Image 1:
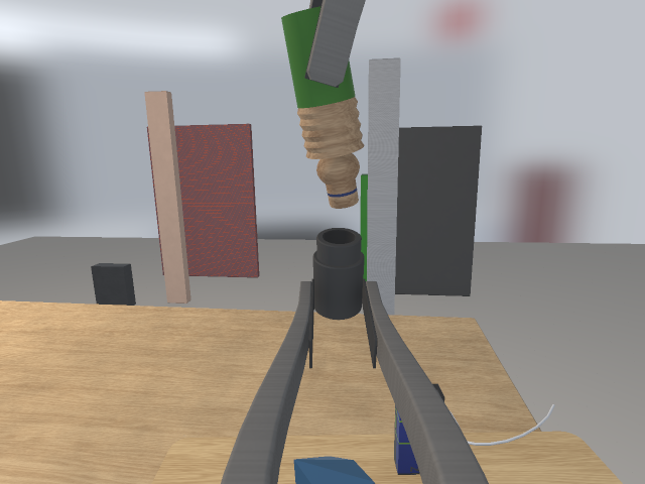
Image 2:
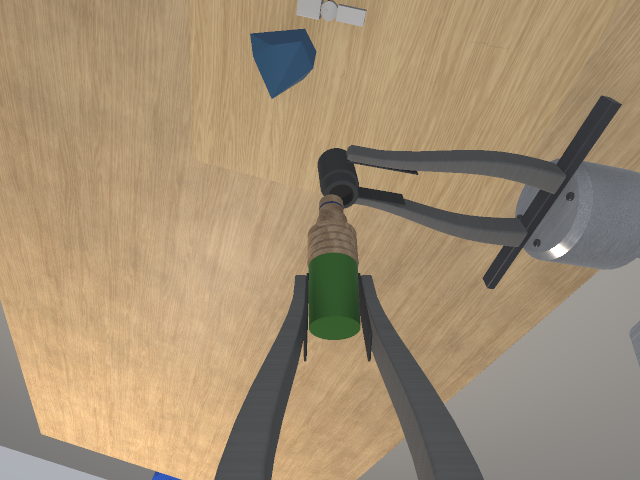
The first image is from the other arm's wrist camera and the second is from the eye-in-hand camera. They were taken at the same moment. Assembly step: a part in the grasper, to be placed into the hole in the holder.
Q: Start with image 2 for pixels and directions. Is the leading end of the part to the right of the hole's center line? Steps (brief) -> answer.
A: Tip at (331, 202), hole at (341, 195)
Gap along the axis ≈ 11.2 mm
Pushed straight in, it lands at (329, 190)
Its miss has a component of 11.3 px to the left
Scale that way ≈ 1.96 px/mm
Offset = 11.3 / 1.96 = 5.8 mm
Answer: no

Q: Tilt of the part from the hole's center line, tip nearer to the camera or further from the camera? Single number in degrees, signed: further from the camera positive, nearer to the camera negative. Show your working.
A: If it were straight, the part would be seen about 35° from end-on
It's seen about 45° from end-on
Its back end leans 45 - 35 = 10° further from the camera, so its tip points nearer to the camera
Answer: -10

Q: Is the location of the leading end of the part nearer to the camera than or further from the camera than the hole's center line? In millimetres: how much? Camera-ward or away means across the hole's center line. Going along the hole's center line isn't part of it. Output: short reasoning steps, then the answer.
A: Image 2: tip at (331, 202), hole at (341, 195)
Image 1: tip at (344, 203), hole at (339, 236)
Let g be the gap along the axis, d the offset away from image 2's camera, and s the offset to the right in image 2
s ≈ -5.8 mm
In image 2 it looks 2.4 mm out along the axis: 0.56 g + 0.83 d + 0.02 s = 2.4
In image 1 it looks 13.2 mm out along the axis: 0.9 g - 0.18 d - 0.39 s = 13.2
Solving: g = 11.2 mm, d = -4.6 mm
Answer: nearer, 4.6 mm

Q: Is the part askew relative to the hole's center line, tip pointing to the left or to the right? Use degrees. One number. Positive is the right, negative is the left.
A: 5

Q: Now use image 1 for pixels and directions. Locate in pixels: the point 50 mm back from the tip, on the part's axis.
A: (320, 67)

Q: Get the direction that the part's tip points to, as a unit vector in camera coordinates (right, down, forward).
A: [0.19, 0.89, 0.41]

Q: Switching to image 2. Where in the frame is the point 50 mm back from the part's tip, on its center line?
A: (333, 290)

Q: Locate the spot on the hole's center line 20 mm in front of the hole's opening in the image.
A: (346, 218)

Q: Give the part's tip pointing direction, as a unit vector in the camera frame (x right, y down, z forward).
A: [0.00, -0.77, 0.64]

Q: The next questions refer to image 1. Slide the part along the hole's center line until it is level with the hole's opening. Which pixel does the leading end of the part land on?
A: (343, 229)

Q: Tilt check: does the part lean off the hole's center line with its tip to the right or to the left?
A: right
